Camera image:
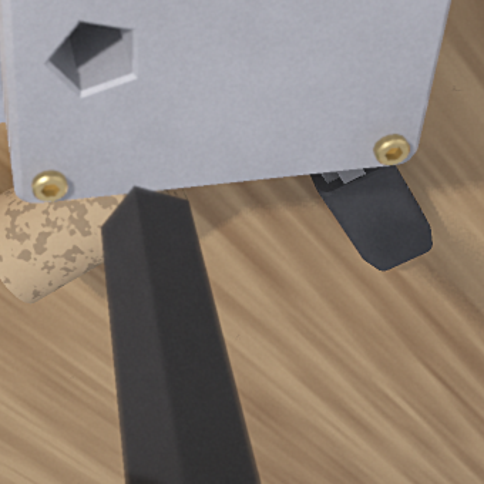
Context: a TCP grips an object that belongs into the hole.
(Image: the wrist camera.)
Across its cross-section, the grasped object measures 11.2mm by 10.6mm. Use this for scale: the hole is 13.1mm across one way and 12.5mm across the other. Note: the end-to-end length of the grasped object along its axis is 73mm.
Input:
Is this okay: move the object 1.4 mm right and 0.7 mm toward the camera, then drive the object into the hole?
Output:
No. That move goes the wrong way. Swing the object's rear end 2.4 deg right and 18.1 deg away from the camera, pivoting on its tip. Shift the object 1.4 mm left and 0.7 mm toward the camera. Then slide it straight in.
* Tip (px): [148, 224]
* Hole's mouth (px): [95, 58]
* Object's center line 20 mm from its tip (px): [166, 325]
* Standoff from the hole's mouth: 31.9 mm
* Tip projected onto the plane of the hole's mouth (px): [106, 60]
